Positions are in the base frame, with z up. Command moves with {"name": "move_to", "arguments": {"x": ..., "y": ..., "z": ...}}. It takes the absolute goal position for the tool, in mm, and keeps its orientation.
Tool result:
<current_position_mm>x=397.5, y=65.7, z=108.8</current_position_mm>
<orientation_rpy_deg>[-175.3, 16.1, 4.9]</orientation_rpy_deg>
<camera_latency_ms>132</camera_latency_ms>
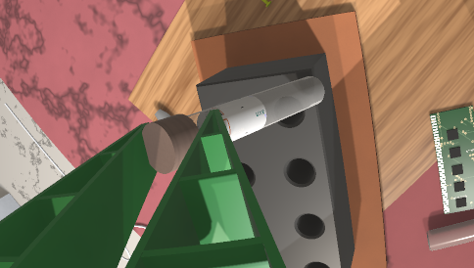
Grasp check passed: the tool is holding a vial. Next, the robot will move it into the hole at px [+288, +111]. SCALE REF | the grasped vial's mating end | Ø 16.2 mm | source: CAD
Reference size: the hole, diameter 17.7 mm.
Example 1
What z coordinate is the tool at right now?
108.8
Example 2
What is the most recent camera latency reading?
132 ms
